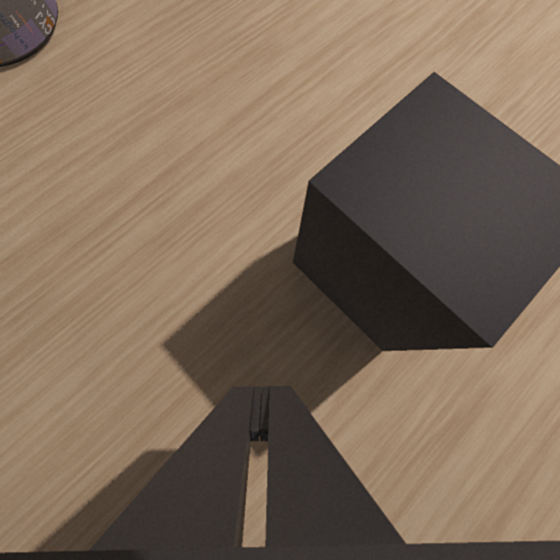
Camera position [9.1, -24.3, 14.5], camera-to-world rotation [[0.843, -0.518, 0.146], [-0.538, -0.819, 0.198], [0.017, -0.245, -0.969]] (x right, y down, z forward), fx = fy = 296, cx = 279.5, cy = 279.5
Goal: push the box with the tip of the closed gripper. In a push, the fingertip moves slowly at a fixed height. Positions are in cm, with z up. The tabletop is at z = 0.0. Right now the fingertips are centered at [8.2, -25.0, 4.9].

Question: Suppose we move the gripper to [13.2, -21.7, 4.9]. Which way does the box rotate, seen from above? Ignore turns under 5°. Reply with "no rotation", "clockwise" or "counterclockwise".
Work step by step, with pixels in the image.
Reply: The push goes from [261, 391] to [337, 225].
In the image, it goes mostly up.
The center of mass is at [402, 242]. Projected to the push's height, it's at [417, 229].
The push's line passes left of the center of mass.
Pushing up, left of the center of mass, turns it clockwise.
Answer: clockwise

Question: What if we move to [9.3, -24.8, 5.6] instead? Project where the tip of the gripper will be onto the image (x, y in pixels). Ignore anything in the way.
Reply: [291, 368]

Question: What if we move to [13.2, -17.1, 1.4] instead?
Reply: [268, 183]

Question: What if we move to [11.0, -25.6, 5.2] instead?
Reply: [351, 357]
